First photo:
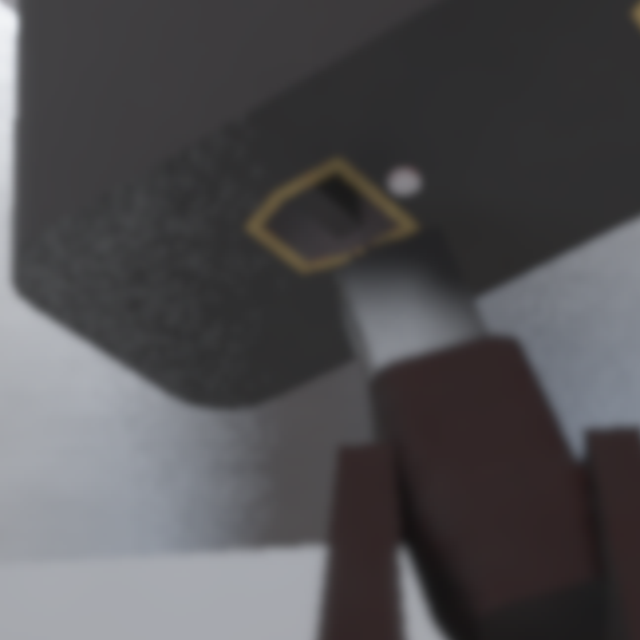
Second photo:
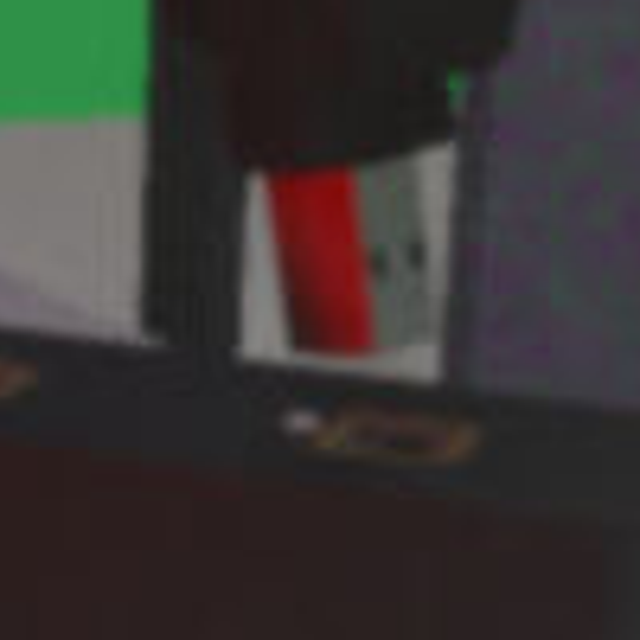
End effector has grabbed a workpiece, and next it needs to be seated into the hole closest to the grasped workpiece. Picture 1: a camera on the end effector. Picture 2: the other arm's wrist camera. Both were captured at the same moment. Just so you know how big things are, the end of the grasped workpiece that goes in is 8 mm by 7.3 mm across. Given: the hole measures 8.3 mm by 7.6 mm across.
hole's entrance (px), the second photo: (399, 437)
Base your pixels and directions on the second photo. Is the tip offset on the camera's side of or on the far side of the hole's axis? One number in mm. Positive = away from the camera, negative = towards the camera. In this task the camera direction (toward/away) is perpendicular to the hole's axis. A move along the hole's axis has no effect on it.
3
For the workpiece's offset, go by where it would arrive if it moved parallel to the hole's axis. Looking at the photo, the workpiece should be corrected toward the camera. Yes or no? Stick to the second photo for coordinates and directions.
Yes
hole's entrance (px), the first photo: (326, 221)
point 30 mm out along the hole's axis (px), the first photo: (381, 614)
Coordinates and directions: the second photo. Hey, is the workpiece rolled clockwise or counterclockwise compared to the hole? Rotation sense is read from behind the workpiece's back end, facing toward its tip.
clockwise
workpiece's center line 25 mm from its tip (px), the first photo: (517, 575)
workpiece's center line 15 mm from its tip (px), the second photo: (339, 110)
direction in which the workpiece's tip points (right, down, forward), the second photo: [0.12, 0.93, 0.35]
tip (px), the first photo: (390, 277)
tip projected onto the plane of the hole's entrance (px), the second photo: (365, 423)
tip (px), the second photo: (370, 344)
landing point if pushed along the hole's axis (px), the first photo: (380, 218)
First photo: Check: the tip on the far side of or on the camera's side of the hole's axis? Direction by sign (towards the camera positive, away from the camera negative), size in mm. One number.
-1
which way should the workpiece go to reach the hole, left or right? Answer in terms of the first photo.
left
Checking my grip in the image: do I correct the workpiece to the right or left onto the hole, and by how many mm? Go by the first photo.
Left, 4 mm
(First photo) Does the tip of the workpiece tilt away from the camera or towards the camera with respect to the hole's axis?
away
